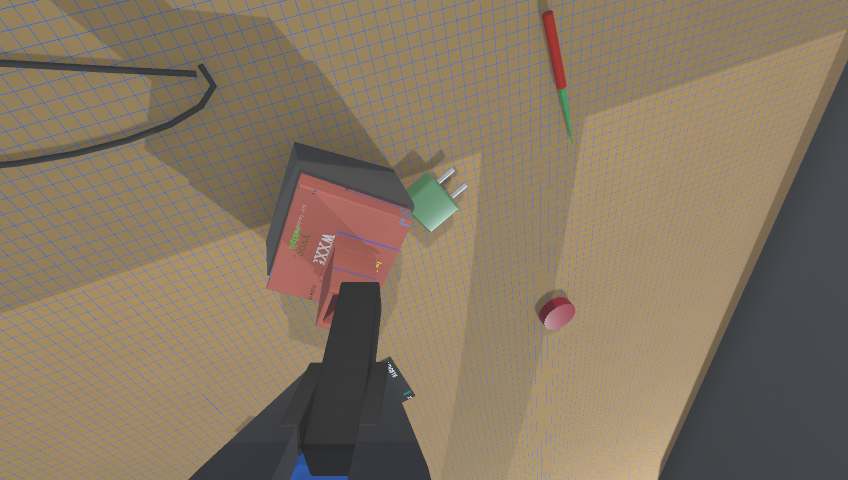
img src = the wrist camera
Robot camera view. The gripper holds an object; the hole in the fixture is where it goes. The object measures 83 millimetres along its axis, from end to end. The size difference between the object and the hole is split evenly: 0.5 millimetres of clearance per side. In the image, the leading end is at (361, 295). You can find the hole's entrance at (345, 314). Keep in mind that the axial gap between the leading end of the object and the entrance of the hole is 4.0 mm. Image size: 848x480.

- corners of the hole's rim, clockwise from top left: (333, 295), (370, 305), (357, 332), (321, 323)
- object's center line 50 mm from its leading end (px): (347, 381)
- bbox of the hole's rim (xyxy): [321, 295, 370, 332]
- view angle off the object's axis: 43.9°
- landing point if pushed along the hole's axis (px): (362, 290)

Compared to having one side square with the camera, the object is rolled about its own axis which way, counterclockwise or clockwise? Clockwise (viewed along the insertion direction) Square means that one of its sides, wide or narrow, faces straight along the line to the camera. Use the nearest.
counterclockwise

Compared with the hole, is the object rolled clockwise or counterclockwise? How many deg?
counterclockwise, 24.0°

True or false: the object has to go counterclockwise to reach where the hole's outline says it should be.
False.

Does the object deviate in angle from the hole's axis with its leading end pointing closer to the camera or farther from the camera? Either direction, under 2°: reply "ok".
closer

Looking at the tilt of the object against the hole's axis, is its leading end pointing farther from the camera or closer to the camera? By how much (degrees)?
closer, 5.6°

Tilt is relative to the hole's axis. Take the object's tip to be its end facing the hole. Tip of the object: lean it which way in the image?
Left

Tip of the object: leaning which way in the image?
Right

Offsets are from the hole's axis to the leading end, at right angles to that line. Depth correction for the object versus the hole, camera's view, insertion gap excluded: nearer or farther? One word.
farther

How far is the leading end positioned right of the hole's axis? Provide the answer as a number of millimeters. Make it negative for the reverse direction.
+7.7

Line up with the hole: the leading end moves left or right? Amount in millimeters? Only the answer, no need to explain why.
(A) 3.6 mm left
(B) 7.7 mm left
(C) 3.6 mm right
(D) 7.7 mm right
B
